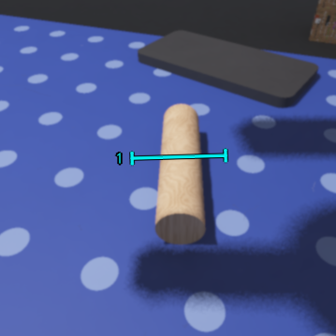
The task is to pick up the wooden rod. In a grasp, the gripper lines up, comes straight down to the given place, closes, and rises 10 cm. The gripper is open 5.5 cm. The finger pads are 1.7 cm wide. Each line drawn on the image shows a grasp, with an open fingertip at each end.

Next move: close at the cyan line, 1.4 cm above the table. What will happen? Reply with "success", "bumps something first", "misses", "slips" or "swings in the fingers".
success
